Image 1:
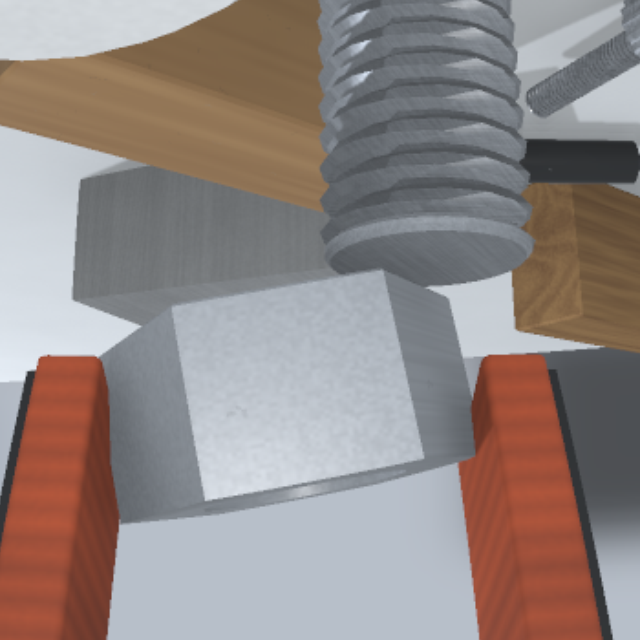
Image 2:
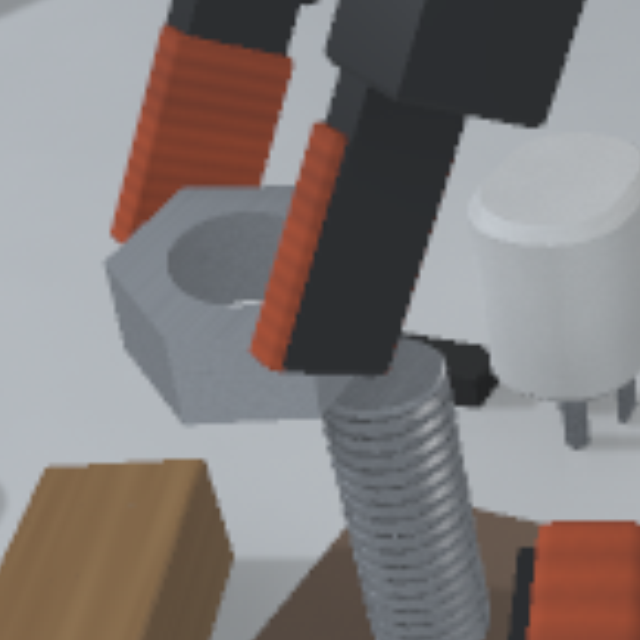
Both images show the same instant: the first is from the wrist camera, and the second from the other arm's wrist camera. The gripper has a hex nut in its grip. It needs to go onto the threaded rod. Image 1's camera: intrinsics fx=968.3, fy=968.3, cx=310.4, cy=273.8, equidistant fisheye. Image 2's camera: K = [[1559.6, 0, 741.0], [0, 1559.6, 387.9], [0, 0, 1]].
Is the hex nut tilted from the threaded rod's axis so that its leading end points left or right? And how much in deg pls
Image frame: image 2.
4.2 deg left

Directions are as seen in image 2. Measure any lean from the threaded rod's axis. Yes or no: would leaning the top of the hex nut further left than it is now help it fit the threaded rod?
yes

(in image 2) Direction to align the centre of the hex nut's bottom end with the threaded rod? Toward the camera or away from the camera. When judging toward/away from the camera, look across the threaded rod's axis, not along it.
Toward

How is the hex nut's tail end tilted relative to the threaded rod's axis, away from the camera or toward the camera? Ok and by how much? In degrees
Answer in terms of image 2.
9.8 deg toward

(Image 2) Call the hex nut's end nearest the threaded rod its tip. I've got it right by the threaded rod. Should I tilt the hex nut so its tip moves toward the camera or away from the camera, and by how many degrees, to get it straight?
Tip toward the camera, 9.8°
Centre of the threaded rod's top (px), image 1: (428, 261)
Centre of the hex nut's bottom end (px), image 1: (273, 327)
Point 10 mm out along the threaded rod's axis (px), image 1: (432, 368)
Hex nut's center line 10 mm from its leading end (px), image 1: (292, 423)
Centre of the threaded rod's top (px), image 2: (380, 372)
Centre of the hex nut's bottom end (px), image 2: (257, 345)
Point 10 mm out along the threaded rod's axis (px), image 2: (369, 316)
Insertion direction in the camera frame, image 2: [0.03, 0.80, 0.60]
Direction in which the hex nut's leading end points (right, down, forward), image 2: [-0.10, 0.71, 0.70]
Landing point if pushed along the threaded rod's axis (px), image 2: (262, 364)
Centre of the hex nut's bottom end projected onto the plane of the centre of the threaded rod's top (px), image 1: (273, 293)
